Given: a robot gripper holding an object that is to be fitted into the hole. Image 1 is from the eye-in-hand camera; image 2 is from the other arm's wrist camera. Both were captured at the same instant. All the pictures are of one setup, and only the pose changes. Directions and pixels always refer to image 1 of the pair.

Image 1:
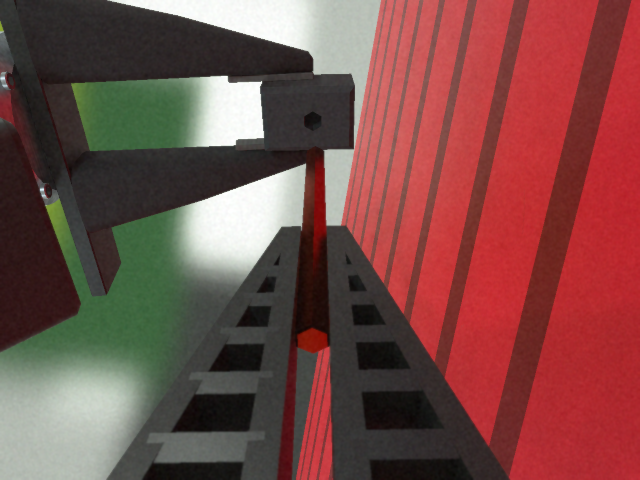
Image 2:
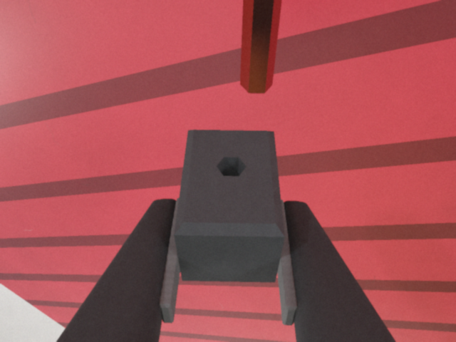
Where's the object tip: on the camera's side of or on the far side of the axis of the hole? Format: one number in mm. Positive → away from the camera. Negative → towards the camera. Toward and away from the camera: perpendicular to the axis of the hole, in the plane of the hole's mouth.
4
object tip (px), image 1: (315, 155)

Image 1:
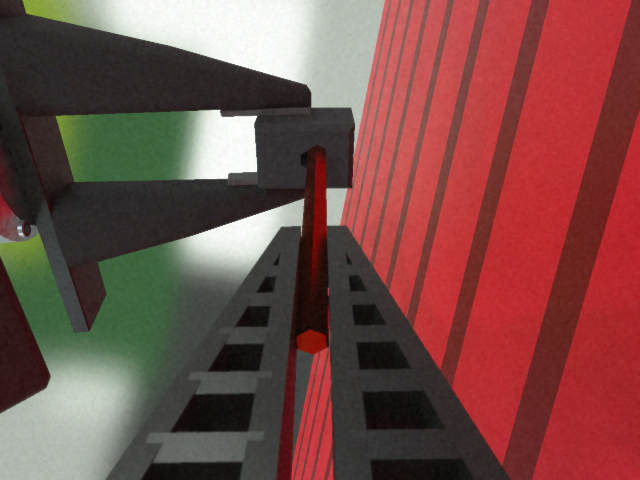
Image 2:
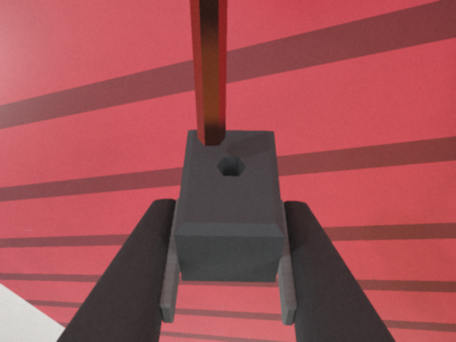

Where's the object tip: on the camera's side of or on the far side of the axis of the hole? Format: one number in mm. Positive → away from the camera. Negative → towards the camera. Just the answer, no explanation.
-4
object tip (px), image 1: (317, 153)
